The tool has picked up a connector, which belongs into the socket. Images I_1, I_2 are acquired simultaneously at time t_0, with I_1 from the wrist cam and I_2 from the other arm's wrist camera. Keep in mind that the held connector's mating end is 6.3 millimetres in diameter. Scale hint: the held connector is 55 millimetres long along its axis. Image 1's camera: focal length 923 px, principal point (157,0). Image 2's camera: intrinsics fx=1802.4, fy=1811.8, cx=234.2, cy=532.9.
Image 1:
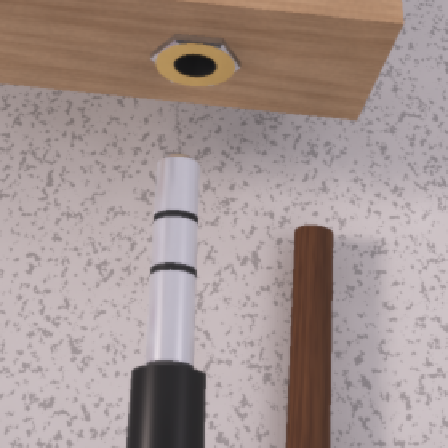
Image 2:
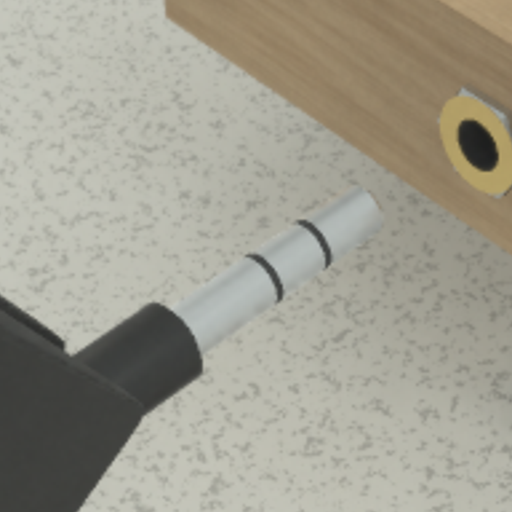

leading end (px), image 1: (178,159)
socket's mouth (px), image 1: (195,65)
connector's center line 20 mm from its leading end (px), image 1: (172,296)
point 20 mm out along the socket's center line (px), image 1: (186,182)
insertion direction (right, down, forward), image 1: [0.08, -0.80, 0.59]
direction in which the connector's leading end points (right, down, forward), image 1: [0.06, -0.82, 0.57]
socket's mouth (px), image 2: (477,145)
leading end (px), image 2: (368,205)
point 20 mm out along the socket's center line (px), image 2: (354,223)
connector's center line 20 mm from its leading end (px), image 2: (241,293)
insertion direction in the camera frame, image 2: [0.76, -0.53, 0.38]
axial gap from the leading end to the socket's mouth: 16.4 mm
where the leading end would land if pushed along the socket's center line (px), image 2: (469,141)
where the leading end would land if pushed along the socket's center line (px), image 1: (186,65)
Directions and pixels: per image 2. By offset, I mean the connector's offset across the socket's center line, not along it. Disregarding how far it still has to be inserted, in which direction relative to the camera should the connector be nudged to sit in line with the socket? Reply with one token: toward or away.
toward
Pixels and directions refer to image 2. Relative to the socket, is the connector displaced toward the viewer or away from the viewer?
Away from the viewer
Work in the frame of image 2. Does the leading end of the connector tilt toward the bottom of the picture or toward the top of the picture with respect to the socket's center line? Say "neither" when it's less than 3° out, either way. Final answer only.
neither
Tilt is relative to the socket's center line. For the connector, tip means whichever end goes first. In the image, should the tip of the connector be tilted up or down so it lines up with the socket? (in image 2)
down
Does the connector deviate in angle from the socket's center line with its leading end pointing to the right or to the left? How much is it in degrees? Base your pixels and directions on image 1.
left, 1.7°
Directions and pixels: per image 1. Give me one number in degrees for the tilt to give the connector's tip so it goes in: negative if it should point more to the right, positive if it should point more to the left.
-1.7°
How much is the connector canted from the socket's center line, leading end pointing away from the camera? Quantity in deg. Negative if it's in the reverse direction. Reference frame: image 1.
-1.4
